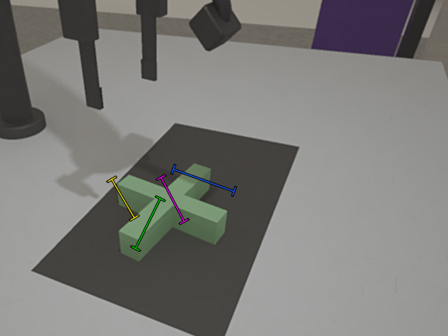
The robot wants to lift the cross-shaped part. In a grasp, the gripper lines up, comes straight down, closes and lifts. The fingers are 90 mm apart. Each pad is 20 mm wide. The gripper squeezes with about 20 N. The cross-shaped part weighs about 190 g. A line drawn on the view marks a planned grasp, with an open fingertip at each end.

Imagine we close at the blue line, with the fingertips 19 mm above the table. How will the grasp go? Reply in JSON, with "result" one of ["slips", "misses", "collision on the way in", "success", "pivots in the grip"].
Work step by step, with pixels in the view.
Open fingertips: [173, 169] and [234, 191]
Way in: clear.
The fingers overlap it by 13 mm from their tips.
Width at the pads: 24 mm
Once gripped, the pads press on it head-on.
Weight: about 190 g
Center of mass: [169, 207], 71 mm horizontally from the middle of where it's gripped
The pads can hold that.
Answer: {"result": "success"}
